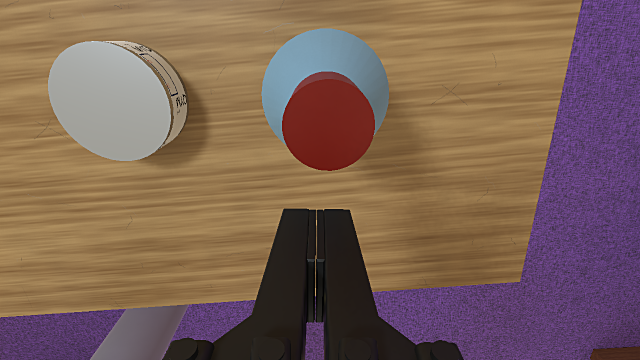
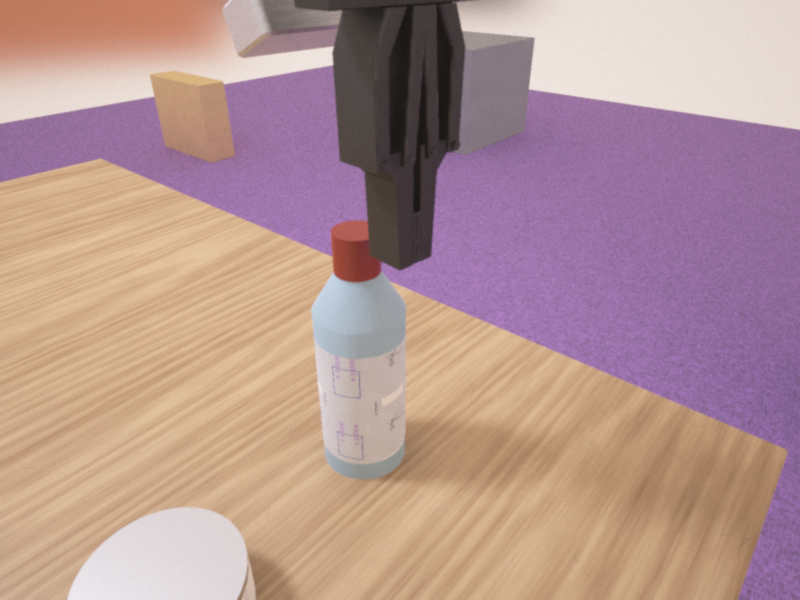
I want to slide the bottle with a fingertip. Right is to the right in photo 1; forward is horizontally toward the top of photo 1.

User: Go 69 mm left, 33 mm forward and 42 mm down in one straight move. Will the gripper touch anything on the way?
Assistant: No
